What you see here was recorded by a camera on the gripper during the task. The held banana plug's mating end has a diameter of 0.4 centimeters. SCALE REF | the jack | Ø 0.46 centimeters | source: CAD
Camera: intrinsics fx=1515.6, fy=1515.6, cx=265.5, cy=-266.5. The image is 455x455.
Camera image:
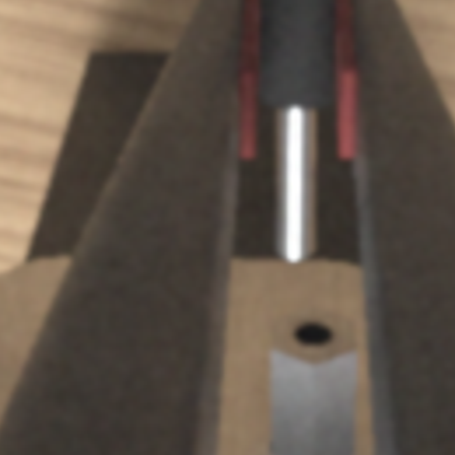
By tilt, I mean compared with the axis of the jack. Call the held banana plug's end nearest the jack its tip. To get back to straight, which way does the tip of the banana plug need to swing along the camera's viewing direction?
Away from the camera
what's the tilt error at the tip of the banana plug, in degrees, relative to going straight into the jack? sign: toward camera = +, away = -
+6°
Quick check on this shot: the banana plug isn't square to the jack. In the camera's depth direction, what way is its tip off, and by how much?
Toward the camera, 6°
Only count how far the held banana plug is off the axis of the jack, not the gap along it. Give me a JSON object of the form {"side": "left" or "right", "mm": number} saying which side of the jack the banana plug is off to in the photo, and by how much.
{"side": "left", "mm": 2}
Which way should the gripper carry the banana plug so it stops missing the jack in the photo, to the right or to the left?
It should carry it to the right.
